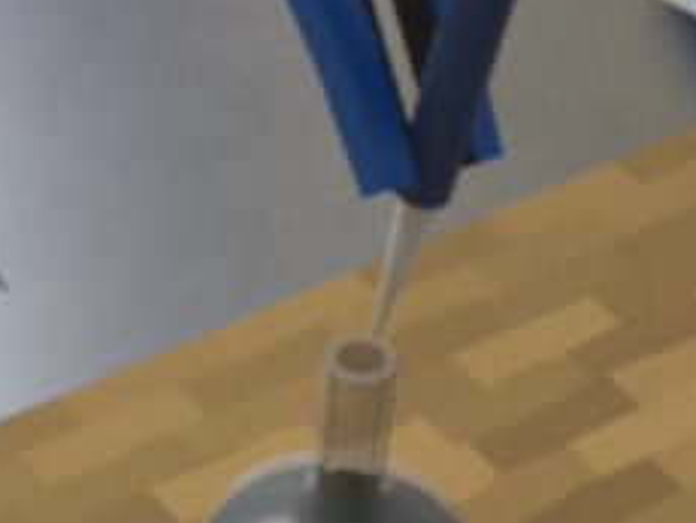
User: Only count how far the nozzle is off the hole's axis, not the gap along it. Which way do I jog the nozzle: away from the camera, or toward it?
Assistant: away

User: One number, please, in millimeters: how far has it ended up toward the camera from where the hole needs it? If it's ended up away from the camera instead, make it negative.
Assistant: +3.1 mm

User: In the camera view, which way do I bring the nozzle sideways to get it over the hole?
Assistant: To the left

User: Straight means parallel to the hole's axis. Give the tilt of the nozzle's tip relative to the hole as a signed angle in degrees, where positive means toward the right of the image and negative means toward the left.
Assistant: -8.5°

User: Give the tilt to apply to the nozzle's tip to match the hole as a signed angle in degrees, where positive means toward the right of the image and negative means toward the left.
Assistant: +8.5°
